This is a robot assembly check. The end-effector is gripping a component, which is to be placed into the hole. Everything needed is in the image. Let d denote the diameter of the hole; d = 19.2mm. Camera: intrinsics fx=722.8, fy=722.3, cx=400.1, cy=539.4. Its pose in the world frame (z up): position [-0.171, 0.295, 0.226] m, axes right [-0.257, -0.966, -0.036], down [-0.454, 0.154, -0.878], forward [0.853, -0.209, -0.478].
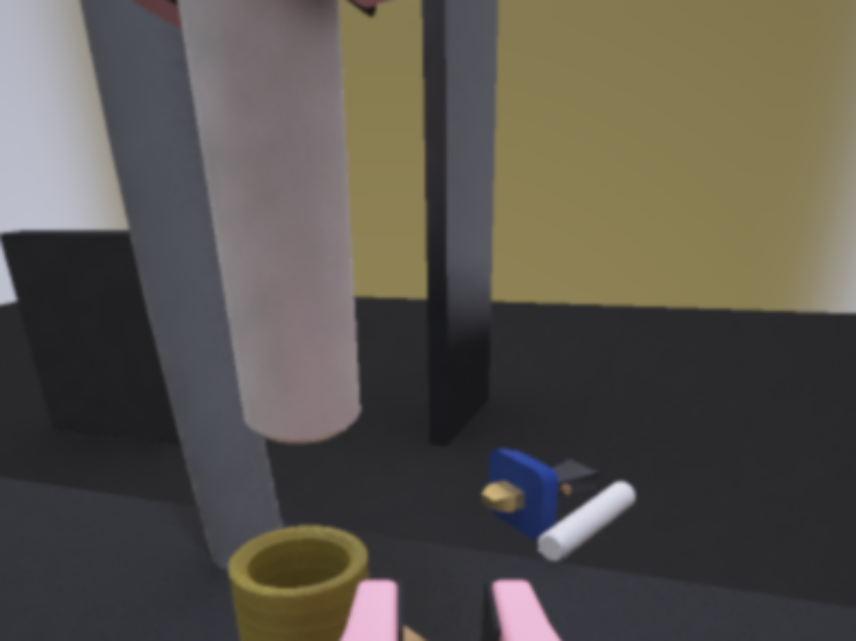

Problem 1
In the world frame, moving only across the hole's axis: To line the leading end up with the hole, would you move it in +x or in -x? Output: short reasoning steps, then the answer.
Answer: Move right ≈ -3.5 mm, along [-0.09, -1.00, 0.00]
Move away from the camera ≈ 4.6 mm, along [1.00, -0.09, 0.00]
x: -3.5 × -0.09 + 4.6 × 1.0 = 4.9 mm
So: +x

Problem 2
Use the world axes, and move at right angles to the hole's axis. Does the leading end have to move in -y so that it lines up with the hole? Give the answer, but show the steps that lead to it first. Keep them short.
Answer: Move right ≈ -3.5 mm, along [-0.09, -1.00, 0.00]
Move away from the camera ≈ 4.6 mm, along [1.00, -0.09, 0.00]
y: -3.5 × -1.0 + 4.6 × -0.09 = 3.1 mm
So: no

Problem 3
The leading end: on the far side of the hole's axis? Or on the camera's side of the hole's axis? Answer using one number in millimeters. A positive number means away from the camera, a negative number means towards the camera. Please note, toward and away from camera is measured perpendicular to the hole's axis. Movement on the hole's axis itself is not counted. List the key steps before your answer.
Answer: Leading end at [303, 419], hole at [298, 557]
Gap along the axis ≈ 28.0 mm
Pushed straight in, it lands at [318, 567]
Its miss has a component of 12.4 px towards the camera
Scale that way ≈ 2.69 px/mm
Offset = 12.4 / 2.69 = 4.6 mm
So: -4.6

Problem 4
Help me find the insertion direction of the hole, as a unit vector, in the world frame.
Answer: [0.00, 0.00, -1.00]

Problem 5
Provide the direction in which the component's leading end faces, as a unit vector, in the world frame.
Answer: [0.14, -0.02, -0.99]

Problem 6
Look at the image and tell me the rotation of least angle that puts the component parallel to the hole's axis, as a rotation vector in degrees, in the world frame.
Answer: [1, 8, 0]

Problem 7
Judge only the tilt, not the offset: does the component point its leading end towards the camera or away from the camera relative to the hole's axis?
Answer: away

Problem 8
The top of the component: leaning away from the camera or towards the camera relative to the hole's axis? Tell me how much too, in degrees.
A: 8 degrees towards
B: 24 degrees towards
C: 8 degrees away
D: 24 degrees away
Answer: A

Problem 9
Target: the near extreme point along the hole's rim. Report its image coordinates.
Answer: [300, 583]

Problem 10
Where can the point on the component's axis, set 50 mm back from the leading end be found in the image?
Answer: [264, 49]

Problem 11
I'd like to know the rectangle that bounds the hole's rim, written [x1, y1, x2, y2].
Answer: [245, 532, 349, 584]

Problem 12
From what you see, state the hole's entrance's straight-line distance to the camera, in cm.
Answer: 13.6 cm

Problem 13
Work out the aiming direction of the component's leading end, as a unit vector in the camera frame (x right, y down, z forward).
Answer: [0.01, 0.80, 0.60]

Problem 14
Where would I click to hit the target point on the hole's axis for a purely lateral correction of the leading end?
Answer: [280, 412]

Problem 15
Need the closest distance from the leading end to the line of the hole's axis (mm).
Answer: 5.8 mm
